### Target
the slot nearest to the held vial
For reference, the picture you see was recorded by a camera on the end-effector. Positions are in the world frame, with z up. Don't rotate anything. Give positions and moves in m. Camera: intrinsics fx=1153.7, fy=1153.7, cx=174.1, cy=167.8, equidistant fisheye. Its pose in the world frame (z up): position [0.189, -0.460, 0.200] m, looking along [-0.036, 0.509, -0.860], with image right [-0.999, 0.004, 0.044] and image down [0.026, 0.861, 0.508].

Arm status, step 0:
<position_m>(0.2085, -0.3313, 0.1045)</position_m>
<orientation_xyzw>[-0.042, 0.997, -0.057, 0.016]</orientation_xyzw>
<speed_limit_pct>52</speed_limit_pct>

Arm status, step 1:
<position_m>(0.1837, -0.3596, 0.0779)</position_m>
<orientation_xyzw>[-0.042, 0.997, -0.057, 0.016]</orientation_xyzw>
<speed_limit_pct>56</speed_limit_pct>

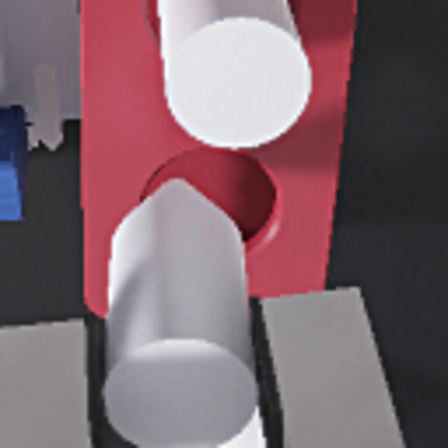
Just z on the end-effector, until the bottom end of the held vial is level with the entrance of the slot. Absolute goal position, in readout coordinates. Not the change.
(0.1837, -0.3596, 0.0695)

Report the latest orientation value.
[-0.042, 0.997, -0.057, 0.016]

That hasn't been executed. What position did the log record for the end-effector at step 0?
(0.2085, -0.3313, 0.1045)

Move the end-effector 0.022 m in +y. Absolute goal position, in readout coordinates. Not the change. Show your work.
Now at (0.1837, -0.3596, 0.0779)
Move by (0.0000, 0.0220, 0.0000)
x: 0.1837 + 0.0000 = 0.1837
y: -0.3596 + 0.0220 = -0.3376
z: 0.0779 + 0.0000 = 0.0779
Answer: (0.1837, -0.3376, 0.0779)
